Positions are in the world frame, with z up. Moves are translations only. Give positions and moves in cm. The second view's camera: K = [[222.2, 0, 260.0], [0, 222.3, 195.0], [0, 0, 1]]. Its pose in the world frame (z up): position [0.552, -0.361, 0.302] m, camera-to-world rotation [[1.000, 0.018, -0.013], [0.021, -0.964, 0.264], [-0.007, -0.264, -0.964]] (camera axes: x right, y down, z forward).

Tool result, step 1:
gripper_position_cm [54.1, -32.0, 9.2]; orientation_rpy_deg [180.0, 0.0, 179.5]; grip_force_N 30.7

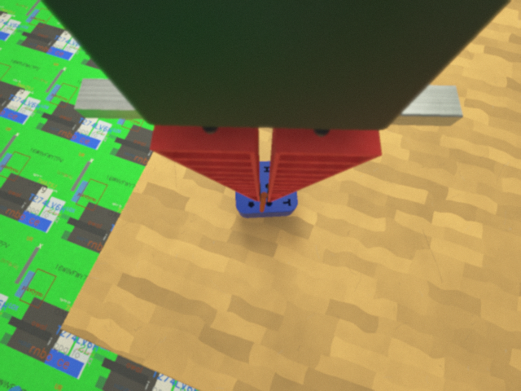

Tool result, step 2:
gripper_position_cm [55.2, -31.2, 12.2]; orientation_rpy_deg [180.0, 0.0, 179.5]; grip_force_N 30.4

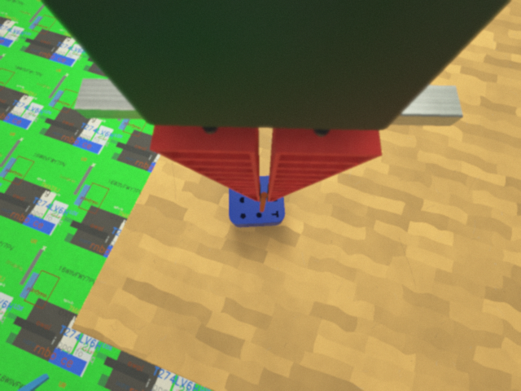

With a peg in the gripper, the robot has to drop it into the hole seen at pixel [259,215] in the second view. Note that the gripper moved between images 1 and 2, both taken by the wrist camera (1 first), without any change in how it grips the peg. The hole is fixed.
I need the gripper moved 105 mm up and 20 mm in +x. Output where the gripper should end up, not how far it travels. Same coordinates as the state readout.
[57.2, -31.2, 22.7]
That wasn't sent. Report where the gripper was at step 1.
[54.1, -32.0, 9.2]
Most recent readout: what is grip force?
30.4 N
